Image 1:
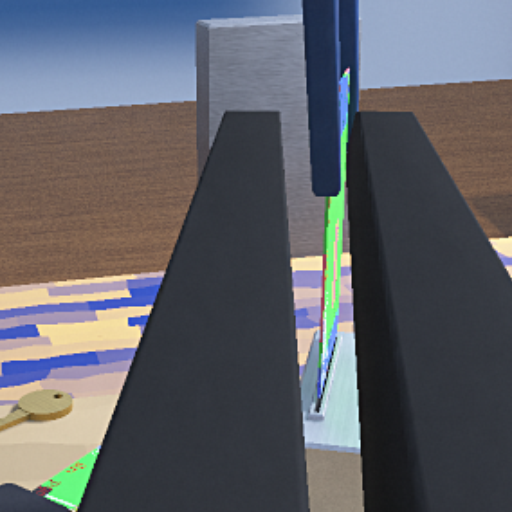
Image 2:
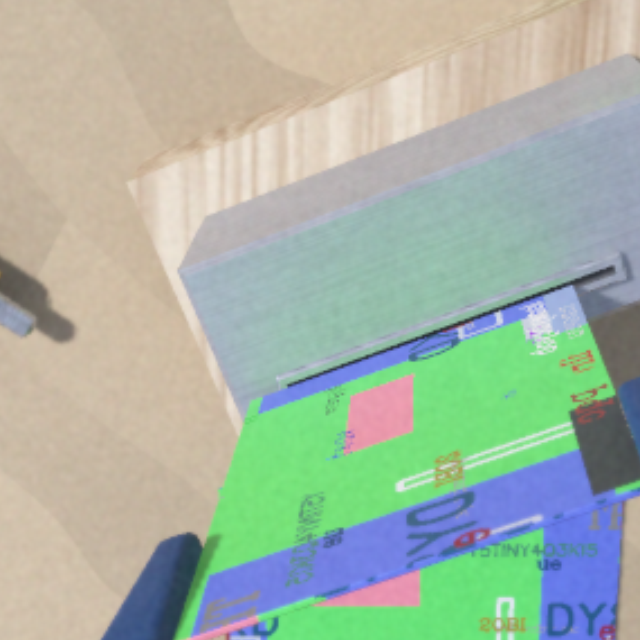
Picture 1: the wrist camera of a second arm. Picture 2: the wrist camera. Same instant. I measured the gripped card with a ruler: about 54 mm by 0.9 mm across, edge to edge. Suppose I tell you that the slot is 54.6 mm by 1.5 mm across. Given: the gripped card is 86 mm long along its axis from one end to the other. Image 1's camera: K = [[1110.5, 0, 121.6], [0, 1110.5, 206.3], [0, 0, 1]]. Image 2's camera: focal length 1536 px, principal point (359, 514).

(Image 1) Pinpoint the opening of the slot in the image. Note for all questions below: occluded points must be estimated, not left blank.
(326, 371)
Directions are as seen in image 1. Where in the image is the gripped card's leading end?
(328, 361)
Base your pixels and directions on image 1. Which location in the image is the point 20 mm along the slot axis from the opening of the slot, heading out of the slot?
(327, 309)
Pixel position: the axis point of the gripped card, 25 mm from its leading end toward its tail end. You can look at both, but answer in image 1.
(331, 283)
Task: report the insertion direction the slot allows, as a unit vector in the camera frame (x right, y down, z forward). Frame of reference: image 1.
[0.03, 0.96, 0.28]
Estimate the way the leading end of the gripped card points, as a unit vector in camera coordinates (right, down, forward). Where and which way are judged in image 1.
[0.01, 0.96, 0.27]
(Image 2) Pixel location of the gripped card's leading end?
(409, 346)
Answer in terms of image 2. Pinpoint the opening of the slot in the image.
(449, 330)
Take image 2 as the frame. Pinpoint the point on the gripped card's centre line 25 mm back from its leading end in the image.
(409, 394)
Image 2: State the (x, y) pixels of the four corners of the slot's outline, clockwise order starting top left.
(291, 382), (609, 266), (611, 275), (295, 391)
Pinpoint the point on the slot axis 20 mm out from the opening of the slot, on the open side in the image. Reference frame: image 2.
(454, 368)
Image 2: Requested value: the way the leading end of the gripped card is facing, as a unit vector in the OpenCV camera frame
[0.03, -0.38, 0.93]
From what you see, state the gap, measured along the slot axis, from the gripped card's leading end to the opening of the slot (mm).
0.5
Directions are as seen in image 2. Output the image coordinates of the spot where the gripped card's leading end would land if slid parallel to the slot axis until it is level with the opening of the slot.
(409, 345)
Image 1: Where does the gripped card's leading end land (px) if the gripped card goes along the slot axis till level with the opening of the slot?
(328, 362)
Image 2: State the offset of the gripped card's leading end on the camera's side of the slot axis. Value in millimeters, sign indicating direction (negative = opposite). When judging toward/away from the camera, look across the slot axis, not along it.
-1.8
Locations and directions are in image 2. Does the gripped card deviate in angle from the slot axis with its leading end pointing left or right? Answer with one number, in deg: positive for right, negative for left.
1
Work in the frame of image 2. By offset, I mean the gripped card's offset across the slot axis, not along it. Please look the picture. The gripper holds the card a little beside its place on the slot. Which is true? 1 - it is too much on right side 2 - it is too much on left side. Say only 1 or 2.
2
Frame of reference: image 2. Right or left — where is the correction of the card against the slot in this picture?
Right
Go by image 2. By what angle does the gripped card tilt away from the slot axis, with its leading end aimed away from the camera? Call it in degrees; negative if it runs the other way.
1
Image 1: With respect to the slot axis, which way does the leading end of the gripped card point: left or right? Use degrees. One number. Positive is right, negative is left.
-1
